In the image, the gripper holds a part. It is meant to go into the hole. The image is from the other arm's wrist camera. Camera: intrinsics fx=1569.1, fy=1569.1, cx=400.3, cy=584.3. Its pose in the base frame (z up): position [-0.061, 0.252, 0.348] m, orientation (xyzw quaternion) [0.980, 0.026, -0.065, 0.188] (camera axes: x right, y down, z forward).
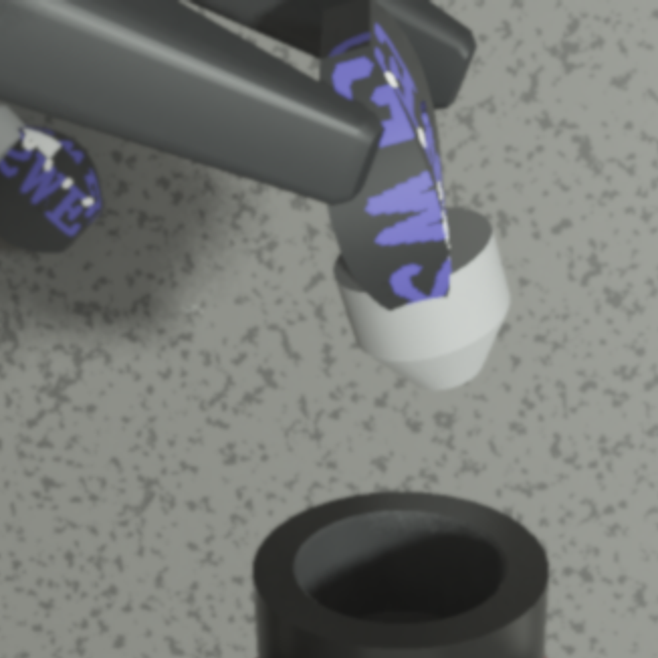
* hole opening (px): x=400, y=563
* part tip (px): x=447, y=368
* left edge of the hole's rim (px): x=297, y=562
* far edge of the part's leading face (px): x=446, y=350
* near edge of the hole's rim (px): x=398, y=621
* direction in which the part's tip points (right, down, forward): [0.26, 0.75, 0.61]
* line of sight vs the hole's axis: 58°
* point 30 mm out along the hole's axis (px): x=400, y=176
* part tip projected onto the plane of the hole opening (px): x=447, y=388

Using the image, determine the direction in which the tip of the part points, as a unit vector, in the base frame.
[0.25, -0.91, -0.33]

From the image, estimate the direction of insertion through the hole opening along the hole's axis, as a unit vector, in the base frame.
[0.00, -0.98, -0.19]

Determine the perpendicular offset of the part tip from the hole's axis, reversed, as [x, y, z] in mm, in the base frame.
[0.0, -5.9, 30.4]

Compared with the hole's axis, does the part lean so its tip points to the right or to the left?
right

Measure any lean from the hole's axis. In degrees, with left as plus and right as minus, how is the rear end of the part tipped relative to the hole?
+15°

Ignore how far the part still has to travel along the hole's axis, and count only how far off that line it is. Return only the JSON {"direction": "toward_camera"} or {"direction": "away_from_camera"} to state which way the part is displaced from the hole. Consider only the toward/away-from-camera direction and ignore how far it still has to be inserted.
{"direction": "away_from_camera"}

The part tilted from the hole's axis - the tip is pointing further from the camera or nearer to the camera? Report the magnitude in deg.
7° further

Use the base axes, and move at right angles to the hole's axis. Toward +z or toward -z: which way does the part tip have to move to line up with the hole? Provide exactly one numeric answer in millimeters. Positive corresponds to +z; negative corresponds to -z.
30.4
